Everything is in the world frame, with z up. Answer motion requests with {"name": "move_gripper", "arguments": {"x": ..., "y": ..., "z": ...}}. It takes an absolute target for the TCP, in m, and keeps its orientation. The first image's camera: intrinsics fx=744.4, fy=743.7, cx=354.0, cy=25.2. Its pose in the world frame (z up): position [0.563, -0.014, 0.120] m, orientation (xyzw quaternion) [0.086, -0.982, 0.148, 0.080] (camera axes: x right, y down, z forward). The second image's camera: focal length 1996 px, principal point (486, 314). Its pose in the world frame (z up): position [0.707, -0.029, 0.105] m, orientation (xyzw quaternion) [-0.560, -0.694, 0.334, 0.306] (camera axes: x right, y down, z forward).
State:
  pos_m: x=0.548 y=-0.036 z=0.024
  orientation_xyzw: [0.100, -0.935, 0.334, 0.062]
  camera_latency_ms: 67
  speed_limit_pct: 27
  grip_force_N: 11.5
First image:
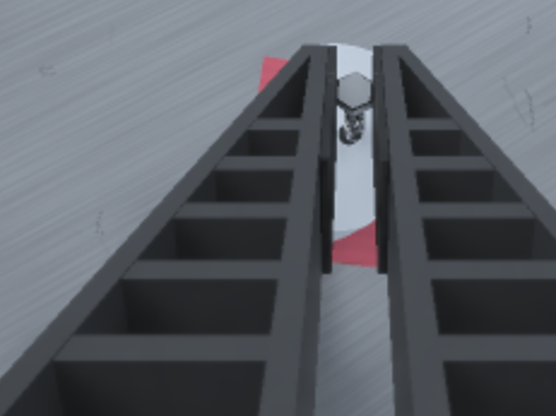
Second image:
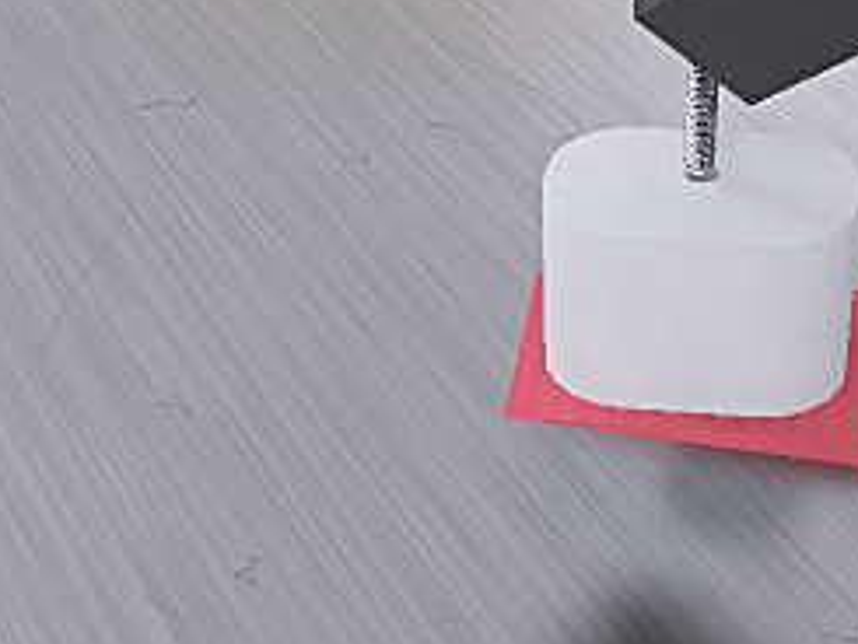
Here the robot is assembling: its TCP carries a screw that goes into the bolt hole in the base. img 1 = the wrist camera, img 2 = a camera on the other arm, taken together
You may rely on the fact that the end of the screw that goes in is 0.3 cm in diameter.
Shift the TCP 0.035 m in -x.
{"name": "move_gripper", "arguments": {"x": 0.513, "y": -0.036, "z": 0.024}}
